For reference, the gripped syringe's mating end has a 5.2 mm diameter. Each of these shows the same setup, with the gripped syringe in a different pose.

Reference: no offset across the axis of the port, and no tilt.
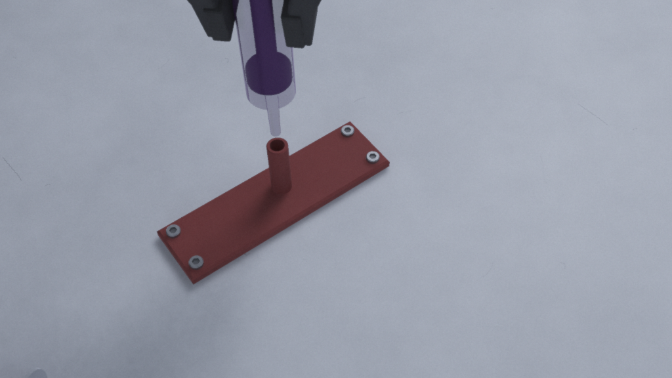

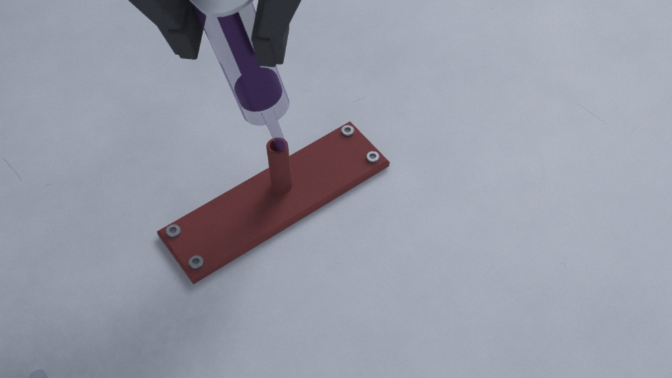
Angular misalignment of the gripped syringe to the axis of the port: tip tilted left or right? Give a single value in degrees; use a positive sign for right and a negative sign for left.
11
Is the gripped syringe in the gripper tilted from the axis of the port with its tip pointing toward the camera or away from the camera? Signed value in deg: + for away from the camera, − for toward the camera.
-3
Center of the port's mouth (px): [277, 145]

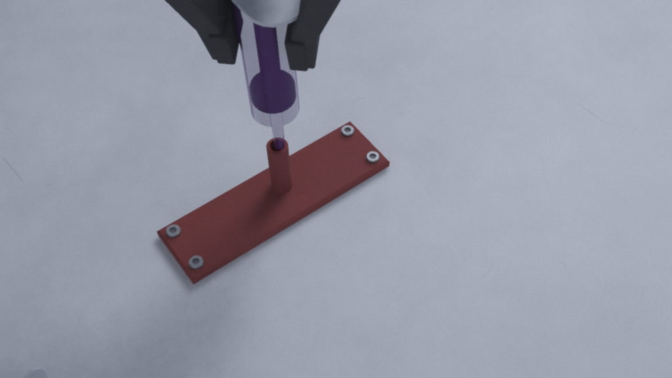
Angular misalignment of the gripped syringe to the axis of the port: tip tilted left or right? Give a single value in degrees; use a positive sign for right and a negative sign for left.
1
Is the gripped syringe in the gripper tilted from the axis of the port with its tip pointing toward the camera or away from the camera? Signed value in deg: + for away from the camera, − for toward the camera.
2
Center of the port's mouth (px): [277, 145]

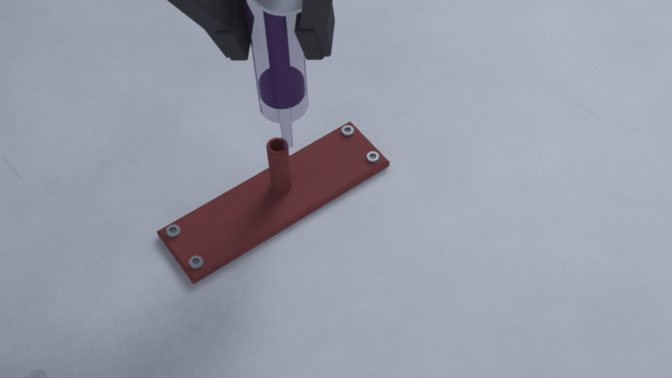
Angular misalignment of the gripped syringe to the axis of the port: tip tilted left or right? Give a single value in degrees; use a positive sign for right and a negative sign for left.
0
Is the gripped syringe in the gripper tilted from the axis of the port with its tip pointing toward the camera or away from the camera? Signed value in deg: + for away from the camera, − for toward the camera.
0
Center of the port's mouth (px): [277, 145]

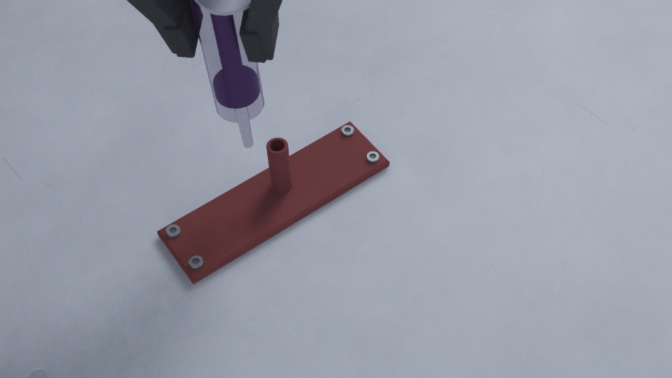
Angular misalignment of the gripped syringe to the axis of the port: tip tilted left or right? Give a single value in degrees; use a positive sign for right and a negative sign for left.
2
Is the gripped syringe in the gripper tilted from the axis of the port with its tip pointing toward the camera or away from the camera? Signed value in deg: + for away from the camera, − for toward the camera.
0
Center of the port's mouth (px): [277, 145]

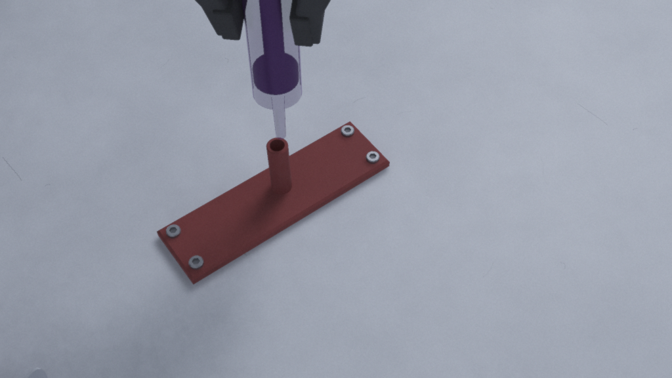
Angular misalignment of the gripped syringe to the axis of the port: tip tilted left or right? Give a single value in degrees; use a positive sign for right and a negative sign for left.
-1
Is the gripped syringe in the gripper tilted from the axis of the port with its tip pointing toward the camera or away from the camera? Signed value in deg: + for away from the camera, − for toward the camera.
-3
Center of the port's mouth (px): [277, 145]

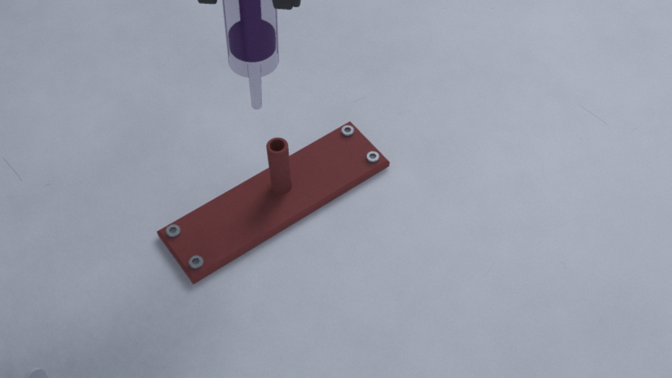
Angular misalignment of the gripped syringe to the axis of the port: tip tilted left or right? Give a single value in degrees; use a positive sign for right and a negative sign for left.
-3
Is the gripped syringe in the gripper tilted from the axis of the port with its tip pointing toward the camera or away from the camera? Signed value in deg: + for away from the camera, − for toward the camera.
-2
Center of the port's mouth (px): [277, 145]

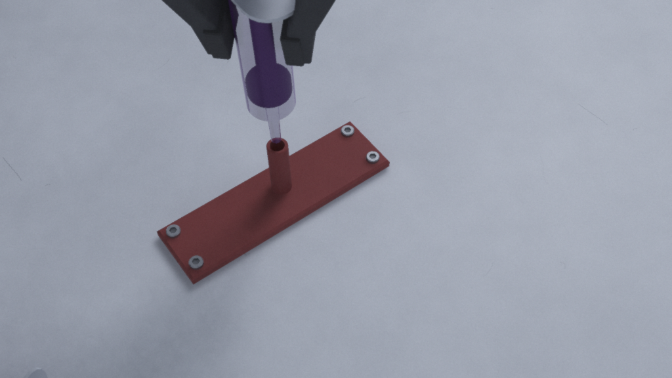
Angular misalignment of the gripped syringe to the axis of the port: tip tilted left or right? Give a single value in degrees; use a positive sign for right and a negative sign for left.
1
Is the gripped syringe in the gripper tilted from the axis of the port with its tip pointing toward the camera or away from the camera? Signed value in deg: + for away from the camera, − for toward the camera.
3
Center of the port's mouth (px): [277, 145]
